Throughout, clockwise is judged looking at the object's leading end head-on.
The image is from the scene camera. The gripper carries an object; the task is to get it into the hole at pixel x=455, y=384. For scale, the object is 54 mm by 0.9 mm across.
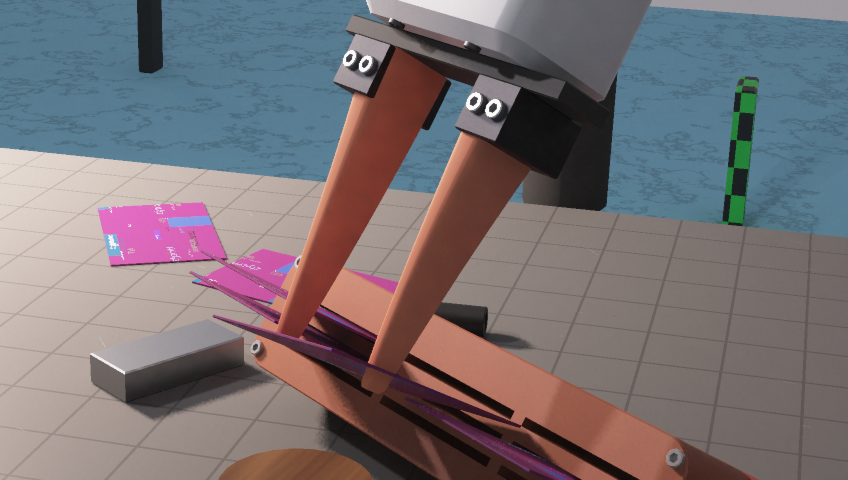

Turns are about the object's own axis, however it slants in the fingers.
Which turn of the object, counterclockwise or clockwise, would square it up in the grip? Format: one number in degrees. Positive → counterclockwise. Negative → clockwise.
+9.4
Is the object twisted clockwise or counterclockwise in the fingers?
clockwise
